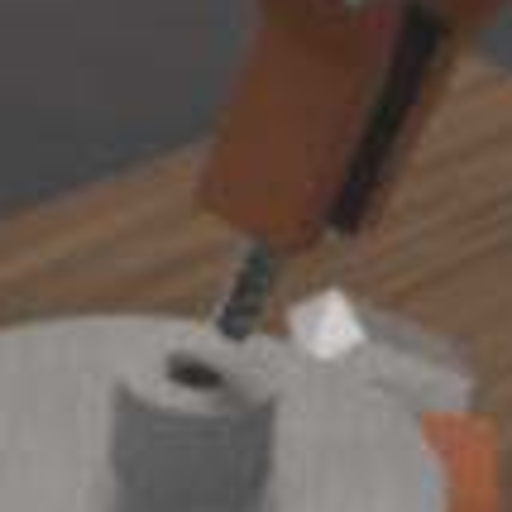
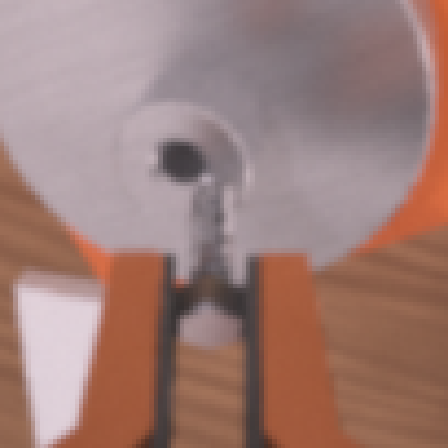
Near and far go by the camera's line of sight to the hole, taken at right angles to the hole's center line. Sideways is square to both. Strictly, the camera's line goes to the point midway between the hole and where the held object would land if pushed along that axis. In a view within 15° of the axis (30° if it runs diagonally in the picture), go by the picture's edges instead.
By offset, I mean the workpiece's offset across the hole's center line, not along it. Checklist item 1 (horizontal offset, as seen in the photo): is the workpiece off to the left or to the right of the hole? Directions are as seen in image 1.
Right
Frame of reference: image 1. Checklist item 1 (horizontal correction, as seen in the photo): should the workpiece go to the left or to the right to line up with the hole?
Left
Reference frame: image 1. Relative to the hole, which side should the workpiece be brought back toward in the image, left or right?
Left
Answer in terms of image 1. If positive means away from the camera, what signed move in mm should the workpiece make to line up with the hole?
-4 mm
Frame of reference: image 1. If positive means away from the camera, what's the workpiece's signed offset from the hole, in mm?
+4 mm
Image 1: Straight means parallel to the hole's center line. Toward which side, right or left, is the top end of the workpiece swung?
right
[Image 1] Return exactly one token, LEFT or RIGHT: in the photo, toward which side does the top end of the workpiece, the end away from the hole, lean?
RIGHT
